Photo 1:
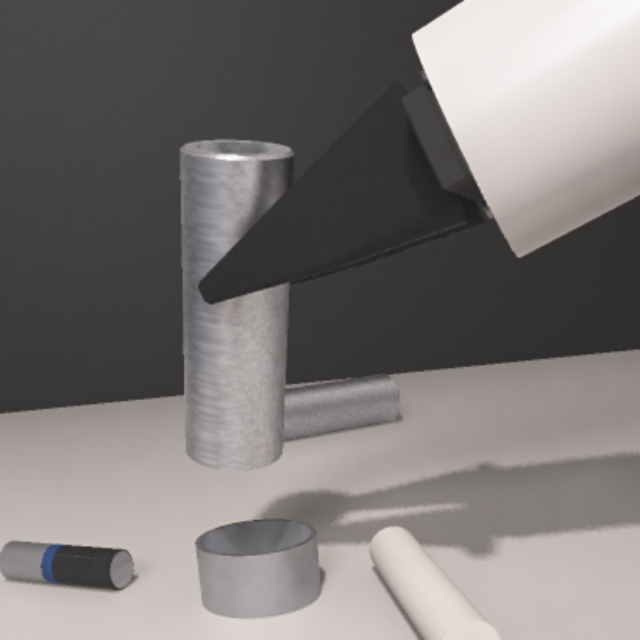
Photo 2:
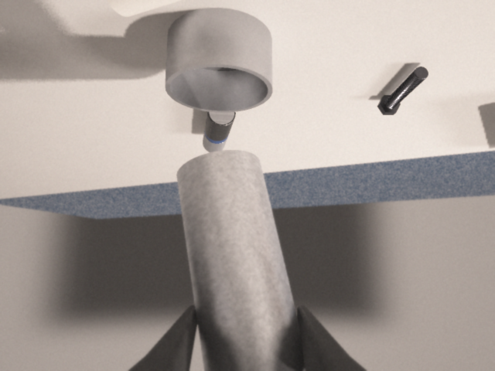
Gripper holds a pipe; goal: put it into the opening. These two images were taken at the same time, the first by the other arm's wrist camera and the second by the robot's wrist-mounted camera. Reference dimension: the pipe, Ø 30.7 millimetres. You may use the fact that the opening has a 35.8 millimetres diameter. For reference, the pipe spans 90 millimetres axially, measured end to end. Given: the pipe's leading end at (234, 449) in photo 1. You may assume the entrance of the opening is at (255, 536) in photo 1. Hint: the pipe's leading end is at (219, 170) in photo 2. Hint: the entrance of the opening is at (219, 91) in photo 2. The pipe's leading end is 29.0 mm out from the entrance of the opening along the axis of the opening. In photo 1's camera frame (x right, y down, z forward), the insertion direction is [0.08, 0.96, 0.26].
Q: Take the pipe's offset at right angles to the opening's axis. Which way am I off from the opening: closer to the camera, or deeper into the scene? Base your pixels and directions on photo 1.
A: Deeper into the scene.

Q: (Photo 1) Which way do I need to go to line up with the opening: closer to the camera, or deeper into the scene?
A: Closer to the camera.

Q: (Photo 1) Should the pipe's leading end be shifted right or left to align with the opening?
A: Right

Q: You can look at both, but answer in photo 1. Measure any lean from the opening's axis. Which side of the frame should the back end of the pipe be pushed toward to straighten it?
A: Left

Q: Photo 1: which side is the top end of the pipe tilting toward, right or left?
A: right
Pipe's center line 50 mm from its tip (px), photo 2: (245, 312)

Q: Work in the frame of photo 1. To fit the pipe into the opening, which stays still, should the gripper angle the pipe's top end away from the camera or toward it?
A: Angle the top end 14 degrees away from the camera.

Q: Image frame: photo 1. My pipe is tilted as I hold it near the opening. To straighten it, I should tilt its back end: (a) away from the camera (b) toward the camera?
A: a
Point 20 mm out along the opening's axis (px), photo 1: (250, 476)
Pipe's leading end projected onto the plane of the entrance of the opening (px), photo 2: (220, 96)
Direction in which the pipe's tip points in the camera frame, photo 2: [-0.20, -0.91, 0.37]
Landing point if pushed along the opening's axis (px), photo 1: (243, 536)
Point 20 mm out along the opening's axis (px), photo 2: (218, 143)
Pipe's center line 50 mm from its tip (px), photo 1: (235, 292)
